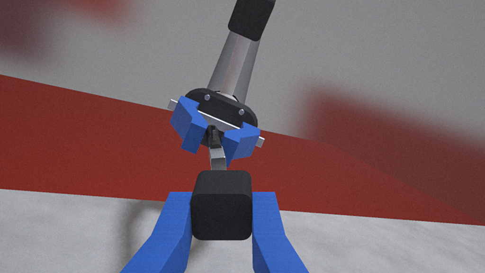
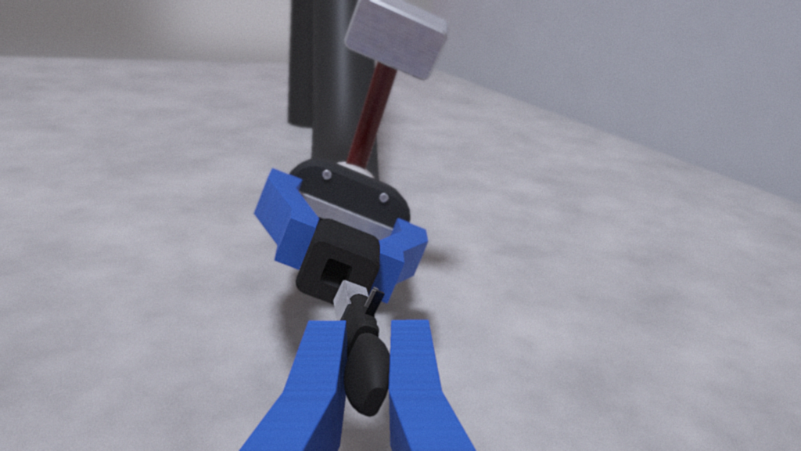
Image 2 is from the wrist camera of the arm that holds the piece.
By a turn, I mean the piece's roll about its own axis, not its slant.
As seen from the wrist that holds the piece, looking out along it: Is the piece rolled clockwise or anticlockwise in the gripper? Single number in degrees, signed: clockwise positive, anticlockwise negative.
27
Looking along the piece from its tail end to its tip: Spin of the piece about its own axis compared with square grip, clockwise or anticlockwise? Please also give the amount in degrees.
27 degrees clockwise
